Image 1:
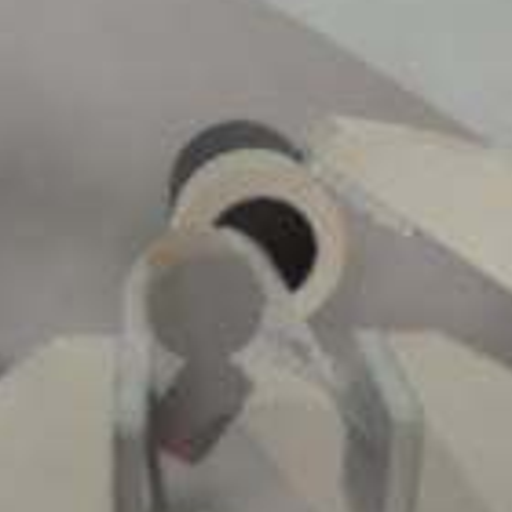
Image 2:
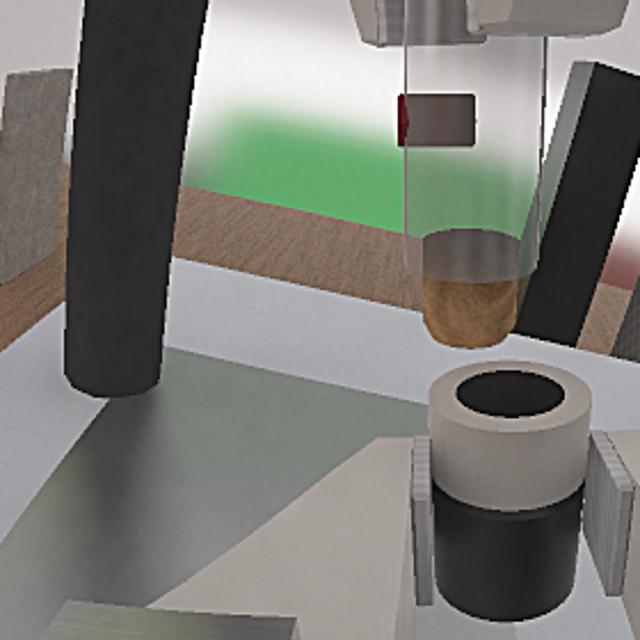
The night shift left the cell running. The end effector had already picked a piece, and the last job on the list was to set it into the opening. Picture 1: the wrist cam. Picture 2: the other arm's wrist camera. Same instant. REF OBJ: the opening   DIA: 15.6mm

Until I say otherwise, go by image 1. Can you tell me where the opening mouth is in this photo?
[260, 251]
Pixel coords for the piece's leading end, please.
[192, 270]
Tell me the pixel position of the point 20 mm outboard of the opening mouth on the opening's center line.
[278, 303]
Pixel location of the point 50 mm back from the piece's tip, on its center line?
[254, 452]
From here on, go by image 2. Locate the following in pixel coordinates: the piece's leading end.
[468, 333]
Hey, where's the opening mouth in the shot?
[510, 392]
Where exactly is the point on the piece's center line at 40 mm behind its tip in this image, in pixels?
[475, 56]
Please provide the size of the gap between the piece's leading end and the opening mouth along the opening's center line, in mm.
6.2 mm
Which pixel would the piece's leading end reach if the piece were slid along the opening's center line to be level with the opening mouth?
[468, 371]
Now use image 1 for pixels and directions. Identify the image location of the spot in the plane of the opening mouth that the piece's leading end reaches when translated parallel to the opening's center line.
[190, 256]
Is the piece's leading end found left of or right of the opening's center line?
left
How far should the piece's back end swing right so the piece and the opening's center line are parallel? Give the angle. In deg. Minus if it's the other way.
-3
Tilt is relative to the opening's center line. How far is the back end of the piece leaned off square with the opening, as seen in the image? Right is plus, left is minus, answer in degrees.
3°
